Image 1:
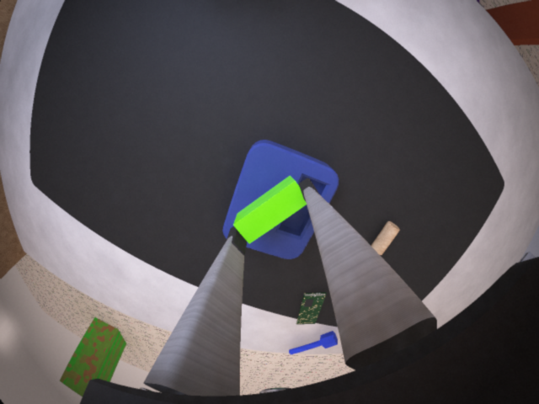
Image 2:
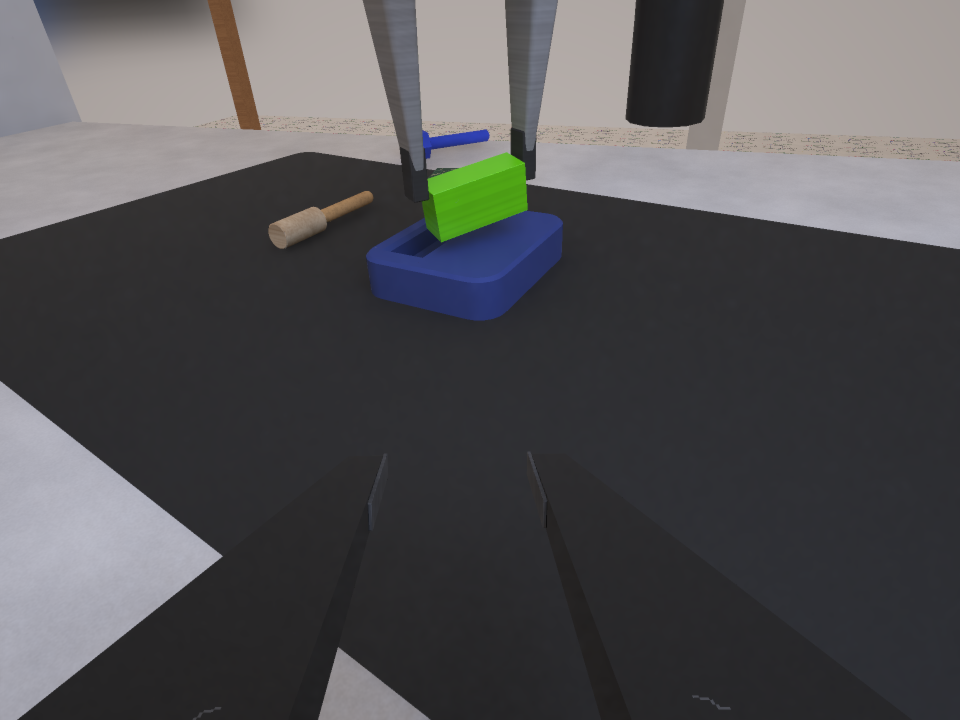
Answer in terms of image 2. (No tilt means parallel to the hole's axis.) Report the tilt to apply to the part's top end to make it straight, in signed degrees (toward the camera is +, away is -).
-9°
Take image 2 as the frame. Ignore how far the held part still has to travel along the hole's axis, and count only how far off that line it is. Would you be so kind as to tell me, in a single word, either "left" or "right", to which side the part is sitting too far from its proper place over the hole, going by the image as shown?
right
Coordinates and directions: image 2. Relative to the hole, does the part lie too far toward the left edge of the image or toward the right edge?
It lies too far toward the right edge.
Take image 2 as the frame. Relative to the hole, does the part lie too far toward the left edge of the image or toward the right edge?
It lies too far toward the right edge.
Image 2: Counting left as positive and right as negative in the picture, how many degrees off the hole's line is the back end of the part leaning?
5°
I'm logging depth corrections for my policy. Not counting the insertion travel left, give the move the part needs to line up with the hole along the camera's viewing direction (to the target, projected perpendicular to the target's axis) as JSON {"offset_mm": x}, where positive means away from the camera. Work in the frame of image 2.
{"offset_mm": 14.6}
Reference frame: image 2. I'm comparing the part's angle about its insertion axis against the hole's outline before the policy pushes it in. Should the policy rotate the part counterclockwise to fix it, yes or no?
Yes.
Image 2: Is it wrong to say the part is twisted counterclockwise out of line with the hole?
Yes
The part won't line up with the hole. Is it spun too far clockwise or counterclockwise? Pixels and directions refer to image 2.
It's spun 33° too far clockwise.
